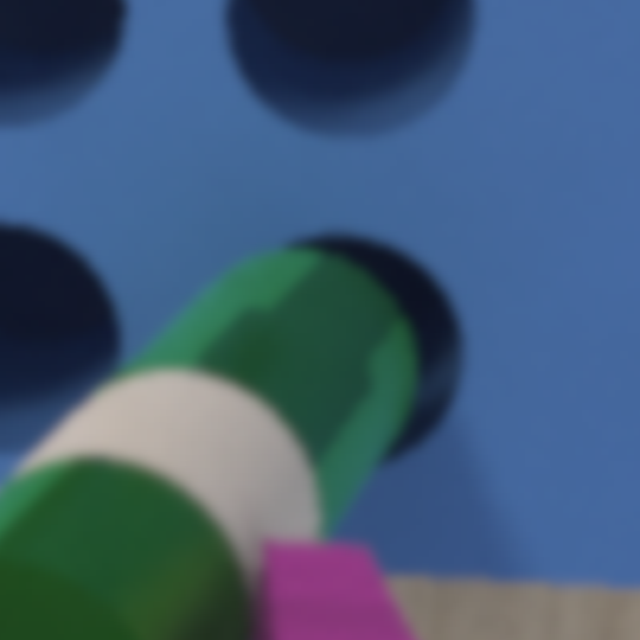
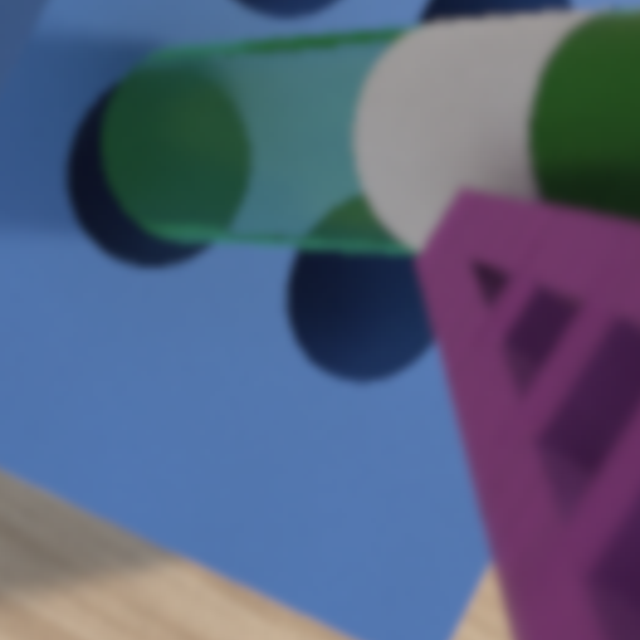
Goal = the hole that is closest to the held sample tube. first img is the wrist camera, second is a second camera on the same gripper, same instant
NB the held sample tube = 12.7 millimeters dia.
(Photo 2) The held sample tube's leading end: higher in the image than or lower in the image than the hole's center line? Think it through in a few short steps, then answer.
Tip at (180, 143), hole at (160, 168)
Gap along the axis ≈ 1.2 mm
Pushed straight in, it lands at (172, 140)
Its miss has a component of 31.0 px up in the image
Scale that way ≈ 15.28 px/mm
Offset = 31.0 / 15.28 = 2.0 mm
=> Higher
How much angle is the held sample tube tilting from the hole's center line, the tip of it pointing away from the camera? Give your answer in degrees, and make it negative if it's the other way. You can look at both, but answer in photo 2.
-2
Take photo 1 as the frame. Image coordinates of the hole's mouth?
(340, 353)
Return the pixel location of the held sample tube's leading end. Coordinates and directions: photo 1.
(302, 359)
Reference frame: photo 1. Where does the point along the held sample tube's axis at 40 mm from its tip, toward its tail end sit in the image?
(119, 581)
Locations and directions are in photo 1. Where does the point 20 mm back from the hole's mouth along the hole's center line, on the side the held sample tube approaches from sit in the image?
(340, 456)
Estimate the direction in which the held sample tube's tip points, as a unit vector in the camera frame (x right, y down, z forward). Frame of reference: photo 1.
[0.34, -0.15, 0.93]
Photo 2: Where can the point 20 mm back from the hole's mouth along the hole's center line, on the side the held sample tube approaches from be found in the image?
(306, 225)
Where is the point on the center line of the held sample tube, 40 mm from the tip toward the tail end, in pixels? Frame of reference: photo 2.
(590, 137)
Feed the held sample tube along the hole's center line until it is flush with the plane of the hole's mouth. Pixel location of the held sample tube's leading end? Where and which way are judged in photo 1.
(302, 354)
